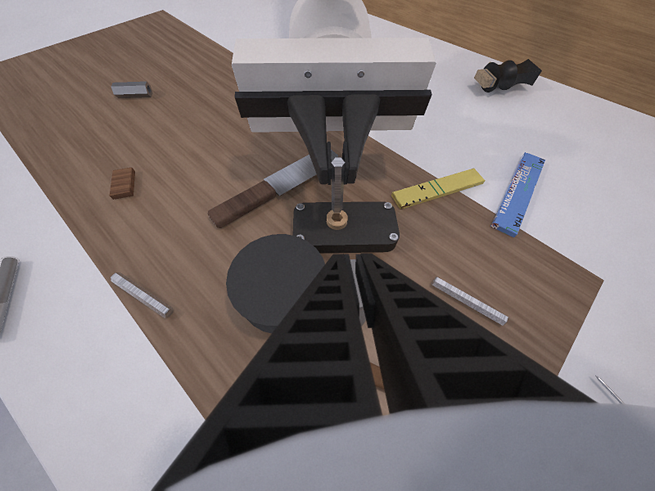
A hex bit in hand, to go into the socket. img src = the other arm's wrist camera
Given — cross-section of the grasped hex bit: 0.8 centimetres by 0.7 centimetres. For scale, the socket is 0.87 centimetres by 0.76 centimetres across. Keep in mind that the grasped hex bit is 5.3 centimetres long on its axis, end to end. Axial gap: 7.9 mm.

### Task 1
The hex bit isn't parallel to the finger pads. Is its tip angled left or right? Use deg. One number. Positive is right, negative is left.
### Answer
2
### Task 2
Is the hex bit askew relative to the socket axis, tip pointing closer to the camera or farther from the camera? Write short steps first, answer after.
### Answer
If it were straight, the hex bit would be seen about 38° from end-on
It's seen about 31° from end-on
Its back end leans 38 - 31 = 7° closer to the camera, so its tip points farther from the camera
Final answer: farther
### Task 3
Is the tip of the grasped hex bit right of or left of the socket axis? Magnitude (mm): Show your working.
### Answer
Tip at [337, 209], socket at [337, 217]
Gap along the axis ≈ 7.9 mm
Pushed straight in, it lands at [336, 215]
Its miss has a component of 0.8 px left
Scale that way ≈ 1.29 px/mm
Offset = 0.8 / 1.29 = 0.6 mm
Final answer: 0.6 mm left
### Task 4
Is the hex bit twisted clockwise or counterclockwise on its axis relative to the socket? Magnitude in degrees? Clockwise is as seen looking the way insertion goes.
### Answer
Unclear from this view: somewhere between 26° clockwise and 3° counterclockwise. I'd look again from closer, or from another side.
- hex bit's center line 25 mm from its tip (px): [337, 189]
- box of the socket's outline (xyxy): [331, 213, 342, 221]
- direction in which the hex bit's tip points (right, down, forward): [0.02, 0.41, 0.91]
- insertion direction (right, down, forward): [-0.03, 0.51, 0.86]
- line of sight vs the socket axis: 37°
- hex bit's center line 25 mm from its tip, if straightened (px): [339, 186]
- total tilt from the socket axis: 7°
